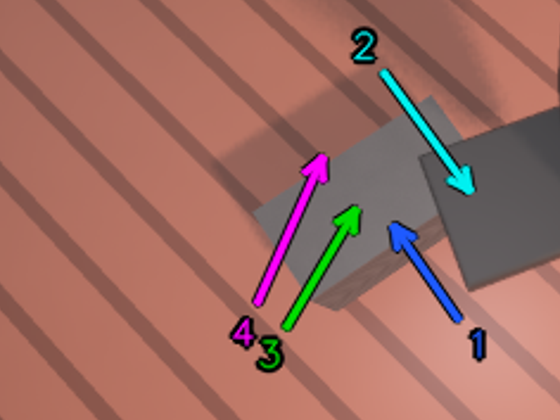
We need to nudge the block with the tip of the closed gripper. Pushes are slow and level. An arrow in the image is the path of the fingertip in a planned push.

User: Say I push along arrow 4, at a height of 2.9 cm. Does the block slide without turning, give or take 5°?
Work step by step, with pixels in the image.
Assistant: The push goes from (257, 302) to (322, 158).
In the image, it goes mostly up.
The center of mass is at (382, 206). Projected to the push's height, it's at (378, 201).
The push's line passes left of the center of mass.
Pushing up, left of the center of mass, turns it clockwise.
Answer: No.
